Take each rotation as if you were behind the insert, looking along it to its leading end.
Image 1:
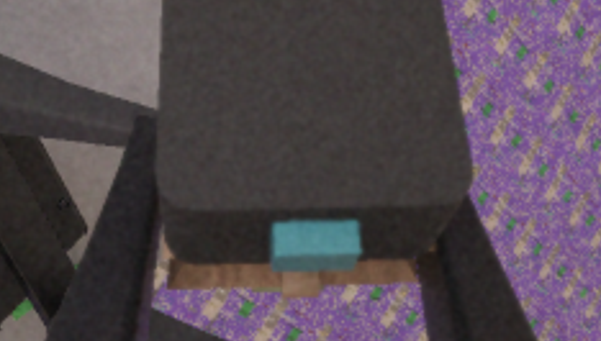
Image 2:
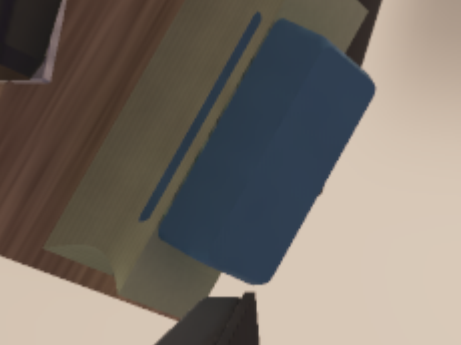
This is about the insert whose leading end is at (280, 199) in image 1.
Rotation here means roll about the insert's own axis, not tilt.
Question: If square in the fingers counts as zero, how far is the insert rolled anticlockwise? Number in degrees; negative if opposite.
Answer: 4
